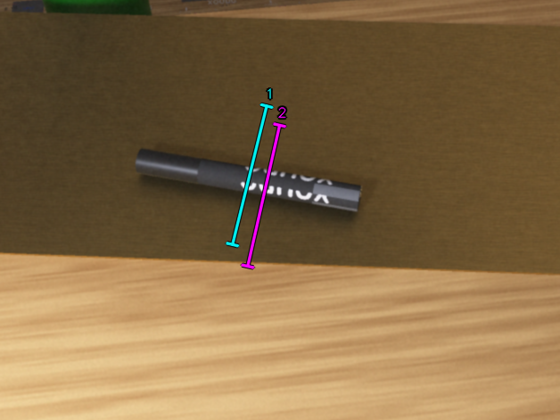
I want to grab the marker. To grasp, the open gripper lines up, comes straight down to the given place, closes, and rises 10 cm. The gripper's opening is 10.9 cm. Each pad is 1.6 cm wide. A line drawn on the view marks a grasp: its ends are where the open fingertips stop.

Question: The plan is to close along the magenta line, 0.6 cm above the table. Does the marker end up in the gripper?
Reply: Yes.
